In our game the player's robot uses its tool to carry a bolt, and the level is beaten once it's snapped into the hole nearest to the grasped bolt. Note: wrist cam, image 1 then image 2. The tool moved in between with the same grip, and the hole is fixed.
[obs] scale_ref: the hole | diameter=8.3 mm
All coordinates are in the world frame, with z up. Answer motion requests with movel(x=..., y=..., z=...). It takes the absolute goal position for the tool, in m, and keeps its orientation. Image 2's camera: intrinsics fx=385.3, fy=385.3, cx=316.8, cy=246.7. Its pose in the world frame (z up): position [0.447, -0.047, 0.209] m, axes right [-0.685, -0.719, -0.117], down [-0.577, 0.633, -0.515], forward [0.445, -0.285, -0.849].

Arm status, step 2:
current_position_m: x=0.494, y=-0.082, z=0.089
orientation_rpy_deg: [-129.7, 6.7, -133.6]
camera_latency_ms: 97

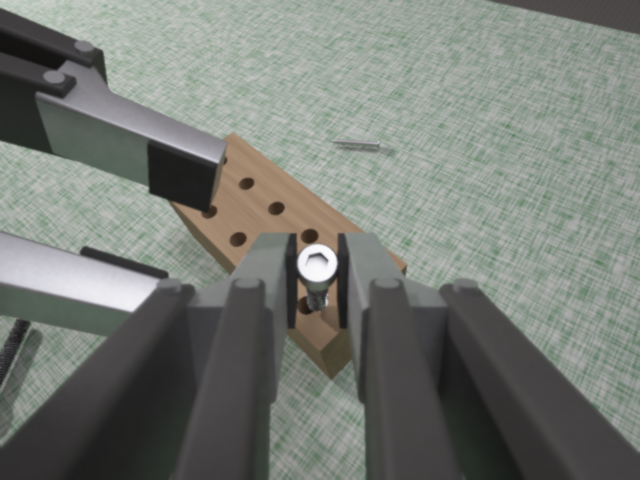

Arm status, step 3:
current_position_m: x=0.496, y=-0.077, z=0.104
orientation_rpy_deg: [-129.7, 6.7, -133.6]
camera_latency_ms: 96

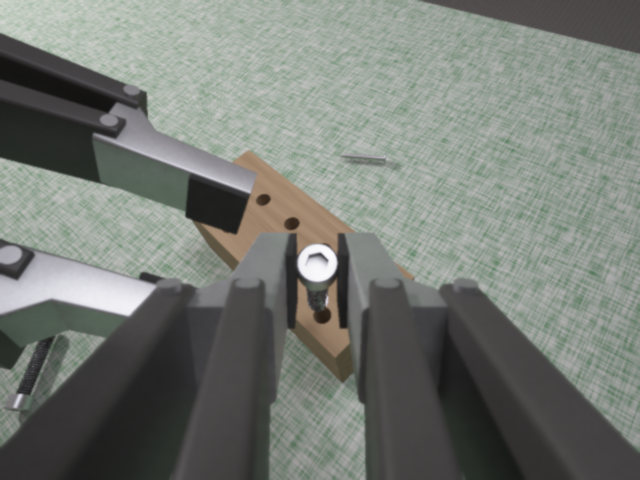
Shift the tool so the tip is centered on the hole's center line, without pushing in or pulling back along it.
movel(x=0.497, y=-0.078, z=0.104)

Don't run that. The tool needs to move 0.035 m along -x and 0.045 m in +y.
movel(x=0.461, y=-0.032, z=0.104)

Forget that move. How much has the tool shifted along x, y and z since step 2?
x=0.002, y=0.005, z=0.015
